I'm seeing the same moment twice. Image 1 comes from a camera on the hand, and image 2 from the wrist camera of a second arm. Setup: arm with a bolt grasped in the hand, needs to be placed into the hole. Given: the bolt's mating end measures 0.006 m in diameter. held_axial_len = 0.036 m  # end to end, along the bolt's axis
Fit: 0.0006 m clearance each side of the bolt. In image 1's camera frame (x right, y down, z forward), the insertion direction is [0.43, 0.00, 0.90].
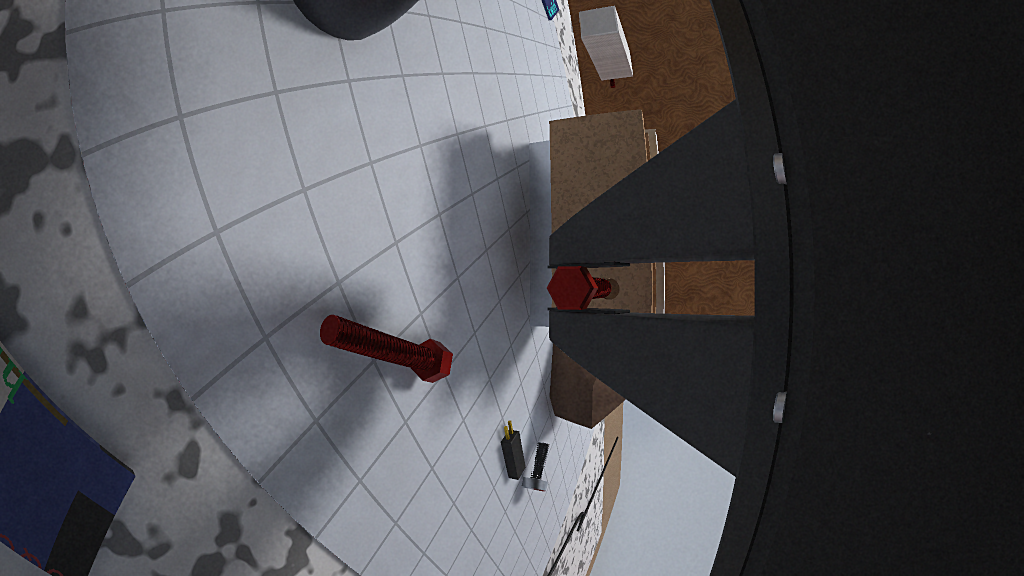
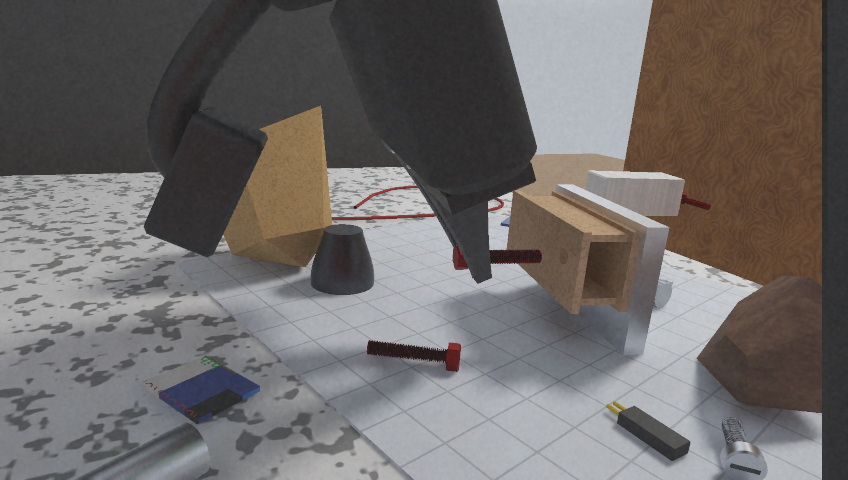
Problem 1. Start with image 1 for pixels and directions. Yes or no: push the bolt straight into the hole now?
Yes. It's lined up and straight, so slide it straight in.
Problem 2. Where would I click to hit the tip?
(602, 288)
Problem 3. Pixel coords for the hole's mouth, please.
(609, 288)
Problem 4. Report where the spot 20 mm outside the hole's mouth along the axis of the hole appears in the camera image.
(596, 289)
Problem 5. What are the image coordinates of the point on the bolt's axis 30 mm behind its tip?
(576, 288)
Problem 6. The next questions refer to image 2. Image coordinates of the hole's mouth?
(563, 256)
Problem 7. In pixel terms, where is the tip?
(539, 256)
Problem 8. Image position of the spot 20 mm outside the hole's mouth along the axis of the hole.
(518, 256)
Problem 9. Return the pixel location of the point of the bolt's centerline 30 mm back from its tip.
(470, 257)
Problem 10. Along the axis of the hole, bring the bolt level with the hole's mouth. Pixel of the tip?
(563, 256)
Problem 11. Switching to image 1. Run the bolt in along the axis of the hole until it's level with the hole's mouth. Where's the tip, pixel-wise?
(609, 288)
